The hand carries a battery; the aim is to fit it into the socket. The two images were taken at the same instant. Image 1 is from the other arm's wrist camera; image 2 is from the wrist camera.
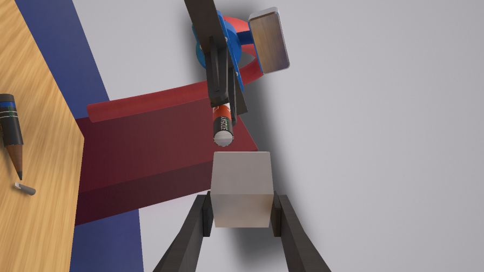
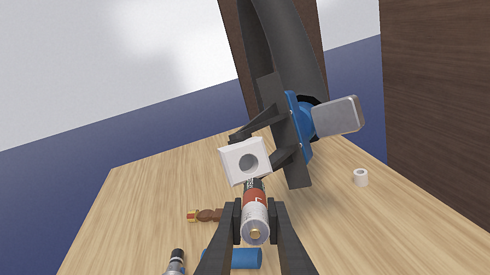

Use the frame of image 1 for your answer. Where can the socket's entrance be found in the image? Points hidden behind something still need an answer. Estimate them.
(239, 167)
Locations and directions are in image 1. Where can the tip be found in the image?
(223, 138)
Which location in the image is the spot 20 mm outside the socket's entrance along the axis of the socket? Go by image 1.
(239, 135)
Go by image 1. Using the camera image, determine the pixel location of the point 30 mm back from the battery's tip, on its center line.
(221, 112)
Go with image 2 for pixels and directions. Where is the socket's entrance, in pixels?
(249, 164)
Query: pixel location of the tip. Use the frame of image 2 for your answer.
(254, 187)
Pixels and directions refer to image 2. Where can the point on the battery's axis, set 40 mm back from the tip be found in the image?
(254, 226)
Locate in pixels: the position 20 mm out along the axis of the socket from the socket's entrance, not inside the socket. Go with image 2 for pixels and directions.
(256, 168)
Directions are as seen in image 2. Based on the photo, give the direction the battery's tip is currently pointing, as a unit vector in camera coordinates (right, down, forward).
[0.03, -0.18, 0.98]
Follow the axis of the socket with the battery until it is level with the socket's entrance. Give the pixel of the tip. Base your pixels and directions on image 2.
(246, 179)
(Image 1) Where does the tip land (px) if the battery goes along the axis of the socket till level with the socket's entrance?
(221, 173)
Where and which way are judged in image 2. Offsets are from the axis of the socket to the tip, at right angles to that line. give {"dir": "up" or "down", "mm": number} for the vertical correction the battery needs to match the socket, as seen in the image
{"dir": "up", "mm": 9}
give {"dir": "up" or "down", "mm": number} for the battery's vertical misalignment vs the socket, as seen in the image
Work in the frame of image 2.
{"dir": "down", "mm": 9}
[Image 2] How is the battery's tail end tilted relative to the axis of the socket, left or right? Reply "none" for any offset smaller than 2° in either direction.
Left
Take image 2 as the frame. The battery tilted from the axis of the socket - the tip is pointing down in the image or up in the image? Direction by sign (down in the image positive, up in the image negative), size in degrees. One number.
-9
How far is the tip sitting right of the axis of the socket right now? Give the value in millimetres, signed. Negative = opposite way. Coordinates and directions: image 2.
-2
